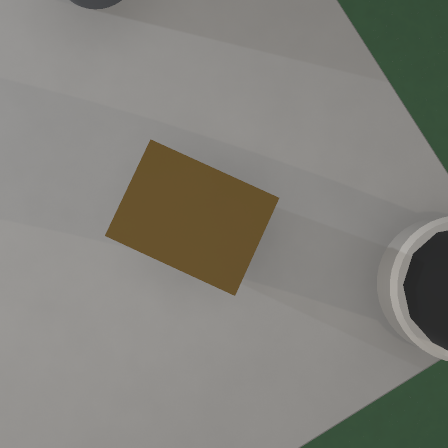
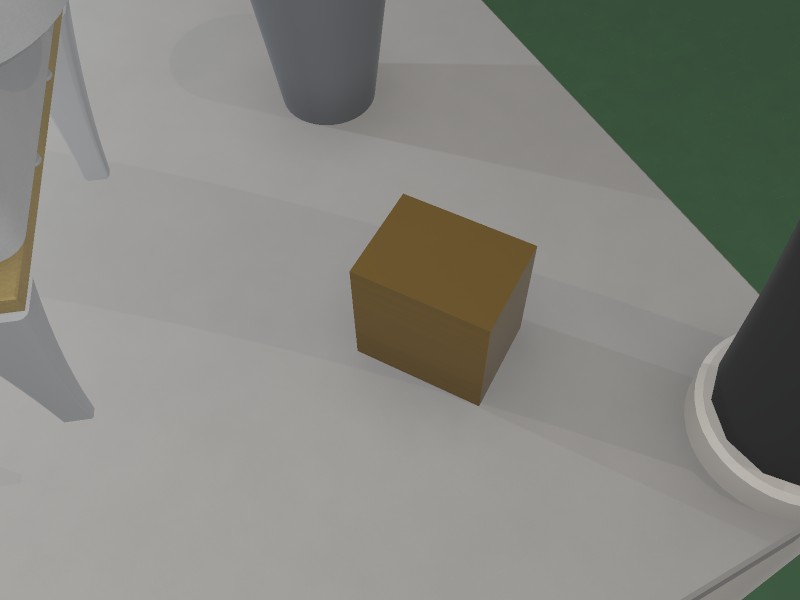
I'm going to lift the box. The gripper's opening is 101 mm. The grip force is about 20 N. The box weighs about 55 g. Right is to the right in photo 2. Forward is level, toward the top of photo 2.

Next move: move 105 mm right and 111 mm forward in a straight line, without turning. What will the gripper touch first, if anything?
Nothing
